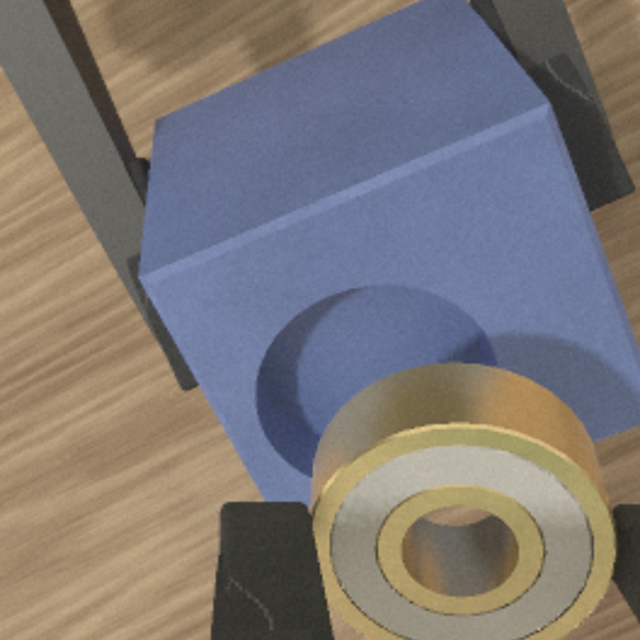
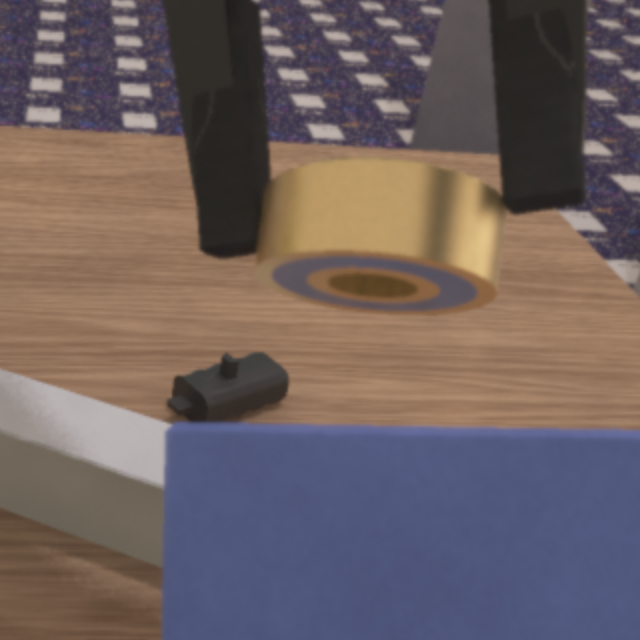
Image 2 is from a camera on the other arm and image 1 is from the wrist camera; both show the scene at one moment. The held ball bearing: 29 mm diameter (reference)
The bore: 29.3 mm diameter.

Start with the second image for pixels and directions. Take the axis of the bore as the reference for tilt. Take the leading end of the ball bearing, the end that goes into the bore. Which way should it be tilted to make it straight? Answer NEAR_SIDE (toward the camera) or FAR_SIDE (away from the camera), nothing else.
NEAR_SIDE

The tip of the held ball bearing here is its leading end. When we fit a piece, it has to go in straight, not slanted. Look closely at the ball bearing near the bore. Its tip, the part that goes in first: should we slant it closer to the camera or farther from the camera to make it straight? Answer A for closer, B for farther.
A

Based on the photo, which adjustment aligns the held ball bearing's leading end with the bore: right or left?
Right

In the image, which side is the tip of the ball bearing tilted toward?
Left

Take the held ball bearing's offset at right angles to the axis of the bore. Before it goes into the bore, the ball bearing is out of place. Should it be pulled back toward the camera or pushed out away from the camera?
Pushed out

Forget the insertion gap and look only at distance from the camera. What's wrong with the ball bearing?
Too close to the camera.

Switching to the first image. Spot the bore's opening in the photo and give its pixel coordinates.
(377, 392)

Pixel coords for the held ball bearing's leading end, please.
(453, 483)

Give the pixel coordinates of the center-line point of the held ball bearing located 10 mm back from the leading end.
(459, 548)

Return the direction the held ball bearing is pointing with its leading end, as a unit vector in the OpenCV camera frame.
[0.13, -0.43, 0.89]

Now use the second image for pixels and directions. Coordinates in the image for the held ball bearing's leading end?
(372, 286)

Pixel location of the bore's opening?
(421, 457)

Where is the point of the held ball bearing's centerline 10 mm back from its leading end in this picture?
(382, 206)

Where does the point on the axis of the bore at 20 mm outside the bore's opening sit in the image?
(417, 294)

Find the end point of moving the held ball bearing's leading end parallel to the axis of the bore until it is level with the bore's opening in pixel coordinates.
(375, 456)

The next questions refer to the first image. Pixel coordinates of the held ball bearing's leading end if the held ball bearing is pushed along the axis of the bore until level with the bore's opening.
(419, 373)

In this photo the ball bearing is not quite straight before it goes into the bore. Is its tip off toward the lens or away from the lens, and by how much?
Away from the lens, 2°

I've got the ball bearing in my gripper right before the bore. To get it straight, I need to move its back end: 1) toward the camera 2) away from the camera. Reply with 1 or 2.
2
